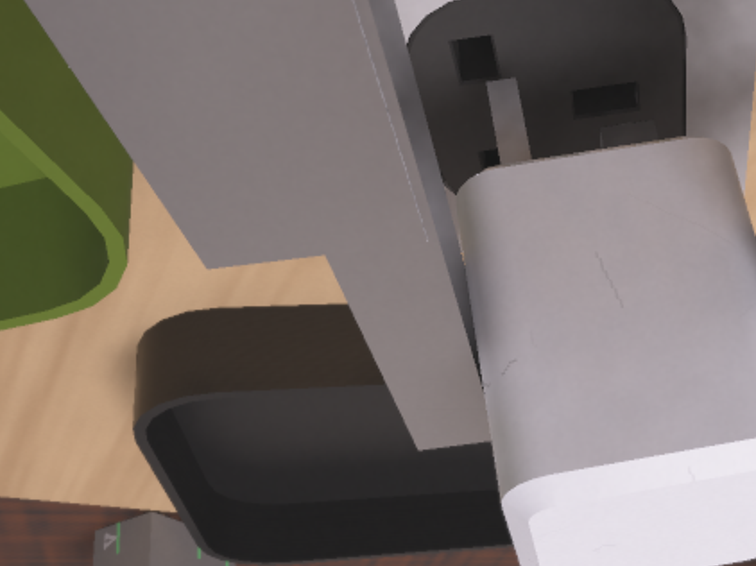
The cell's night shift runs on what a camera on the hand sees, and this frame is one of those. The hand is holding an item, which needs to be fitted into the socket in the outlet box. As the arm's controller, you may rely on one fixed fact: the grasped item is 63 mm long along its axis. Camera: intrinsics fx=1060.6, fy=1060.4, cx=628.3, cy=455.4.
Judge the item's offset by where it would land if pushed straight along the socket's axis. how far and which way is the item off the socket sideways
2.4 mm right
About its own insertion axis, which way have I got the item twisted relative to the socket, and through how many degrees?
Clockwise, through 2.2 degrees.
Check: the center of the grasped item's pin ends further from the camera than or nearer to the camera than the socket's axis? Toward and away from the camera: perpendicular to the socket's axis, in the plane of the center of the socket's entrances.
Further
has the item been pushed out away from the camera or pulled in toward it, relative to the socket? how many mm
pushed out away from the camera, 3.5 mm
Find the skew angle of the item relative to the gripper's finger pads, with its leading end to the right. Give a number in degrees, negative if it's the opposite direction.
-2.7
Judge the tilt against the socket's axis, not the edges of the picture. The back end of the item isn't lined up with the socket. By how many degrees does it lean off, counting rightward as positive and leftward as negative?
+2.8°
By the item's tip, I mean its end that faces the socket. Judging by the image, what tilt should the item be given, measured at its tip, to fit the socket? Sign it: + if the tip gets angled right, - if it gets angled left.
2.8°
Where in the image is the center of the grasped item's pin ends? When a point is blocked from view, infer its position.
(575, 138)
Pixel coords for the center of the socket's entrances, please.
(554, 108)
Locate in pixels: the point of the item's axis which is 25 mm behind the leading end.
(606, 279)
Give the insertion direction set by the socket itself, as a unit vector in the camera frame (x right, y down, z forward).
[-0.14, -0.90, 0.40]
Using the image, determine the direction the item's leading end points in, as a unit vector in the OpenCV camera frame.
[-0.19, -0.90, 0.40]
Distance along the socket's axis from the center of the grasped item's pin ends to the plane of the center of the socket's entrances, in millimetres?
3.0 mm
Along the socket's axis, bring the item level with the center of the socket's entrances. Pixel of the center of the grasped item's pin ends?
(573, 122)
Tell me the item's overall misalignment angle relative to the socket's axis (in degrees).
2.8
